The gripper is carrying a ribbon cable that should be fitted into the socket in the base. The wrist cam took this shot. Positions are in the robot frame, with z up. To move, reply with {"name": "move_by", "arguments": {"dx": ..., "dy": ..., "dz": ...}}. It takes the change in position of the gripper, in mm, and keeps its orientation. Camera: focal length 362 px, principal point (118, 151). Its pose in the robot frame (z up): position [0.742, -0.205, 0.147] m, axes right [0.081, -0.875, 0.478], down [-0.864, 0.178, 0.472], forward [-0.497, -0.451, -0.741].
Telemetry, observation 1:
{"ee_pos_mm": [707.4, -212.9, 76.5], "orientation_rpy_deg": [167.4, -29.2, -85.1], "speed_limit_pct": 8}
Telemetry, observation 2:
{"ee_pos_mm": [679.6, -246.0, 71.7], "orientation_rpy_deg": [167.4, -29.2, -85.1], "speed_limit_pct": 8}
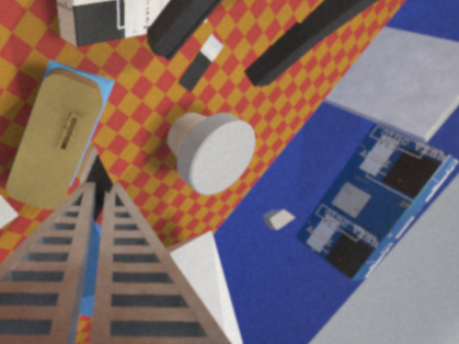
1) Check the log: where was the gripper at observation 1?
[707.4, -212.9, 76.5]

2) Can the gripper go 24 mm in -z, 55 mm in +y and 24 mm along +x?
{"name": "move_by", "arguments": {"dx": 24.0, "dy": 55.0, "dz": -24.0}}

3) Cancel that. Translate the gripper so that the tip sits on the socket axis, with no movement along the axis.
{"name": "move_by", "arguments": {"dx": 1.2, "dy": 5.9, "dz": -2.9}}
